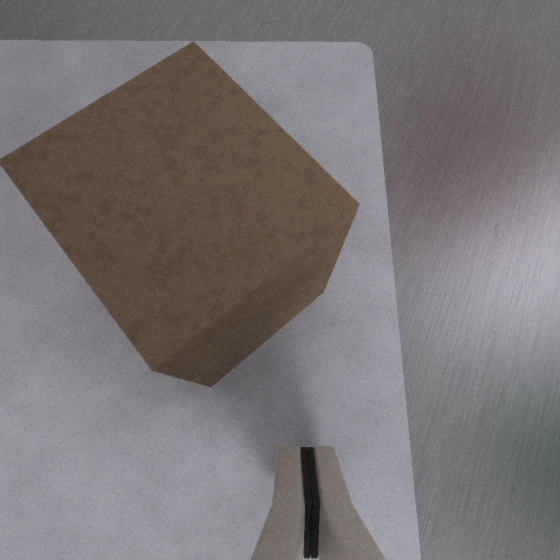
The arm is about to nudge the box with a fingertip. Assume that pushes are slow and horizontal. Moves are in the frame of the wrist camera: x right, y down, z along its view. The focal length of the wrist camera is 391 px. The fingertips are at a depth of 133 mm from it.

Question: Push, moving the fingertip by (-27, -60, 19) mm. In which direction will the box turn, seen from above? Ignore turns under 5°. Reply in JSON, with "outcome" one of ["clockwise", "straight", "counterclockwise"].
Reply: {"outcome": "straight"}

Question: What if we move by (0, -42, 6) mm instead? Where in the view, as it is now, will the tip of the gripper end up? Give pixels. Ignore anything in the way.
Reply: (304, 345)
